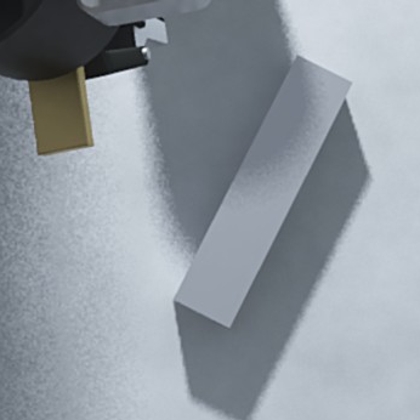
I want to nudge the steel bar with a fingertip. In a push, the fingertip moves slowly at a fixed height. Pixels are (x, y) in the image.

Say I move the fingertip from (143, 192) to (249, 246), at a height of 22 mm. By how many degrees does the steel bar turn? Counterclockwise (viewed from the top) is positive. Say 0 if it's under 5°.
26
